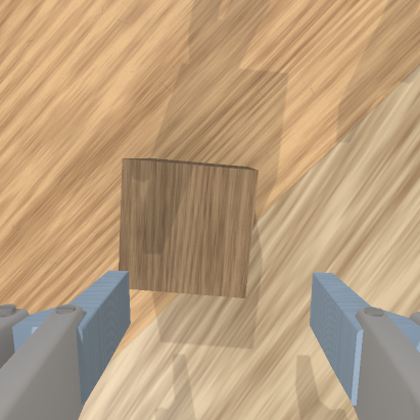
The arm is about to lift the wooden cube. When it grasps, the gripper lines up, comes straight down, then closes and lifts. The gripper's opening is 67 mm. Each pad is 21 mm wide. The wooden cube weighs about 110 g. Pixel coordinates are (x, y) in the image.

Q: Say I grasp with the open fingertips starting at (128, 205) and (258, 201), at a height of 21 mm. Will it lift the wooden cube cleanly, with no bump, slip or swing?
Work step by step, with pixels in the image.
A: Way in: clear.
The fingers overlap it by 35 mm from their tips.
Width at the pads: 58 mm
Once gripped, the pads press on it about 5° from head-on.
Weight: about 110 g
Center of mass: (191, 219), 7 mm horizontally from the middle of where it's gripped
The pads can hold that.
Answer: Yes
